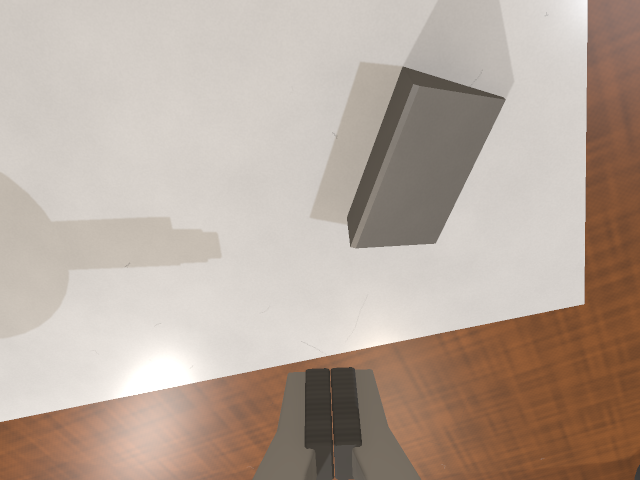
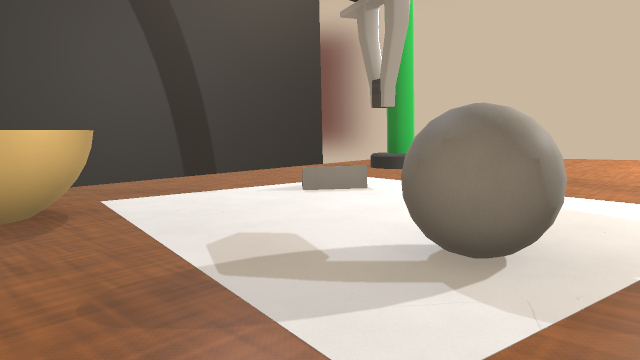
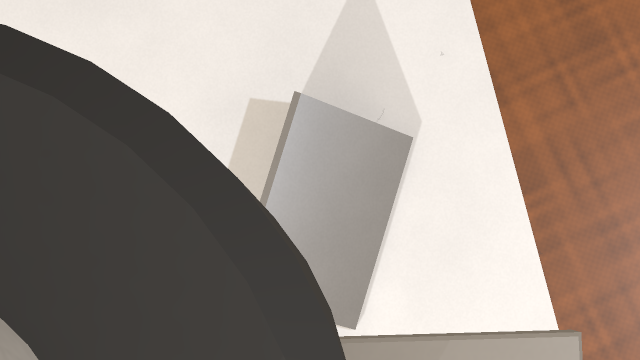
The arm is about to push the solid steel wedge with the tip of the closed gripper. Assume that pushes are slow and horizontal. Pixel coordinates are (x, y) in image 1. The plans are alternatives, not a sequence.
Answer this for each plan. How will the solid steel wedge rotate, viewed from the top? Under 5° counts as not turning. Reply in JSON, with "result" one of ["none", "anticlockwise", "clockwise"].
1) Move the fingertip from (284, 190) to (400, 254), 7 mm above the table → {"result": "anticlockwise"}
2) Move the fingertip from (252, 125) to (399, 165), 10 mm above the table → {"result": "none"}
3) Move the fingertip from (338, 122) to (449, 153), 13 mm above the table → {"result": "clockwise"}
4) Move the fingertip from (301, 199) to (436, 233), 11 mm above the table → {"result": "anticlockwise"}
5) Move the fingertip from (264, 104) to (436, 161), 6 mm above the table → {"result": "clockwise"}
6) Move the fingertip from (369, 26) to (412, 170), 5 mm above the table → {"result": "clockwise"}
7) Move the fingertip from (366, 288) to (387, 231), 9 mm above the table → {"result": "none"}
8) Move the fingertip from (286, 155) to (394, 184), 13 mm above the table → {"result": "anticlockwise"}
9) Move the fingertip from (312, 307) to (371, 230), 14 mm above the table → {"result": "none"}
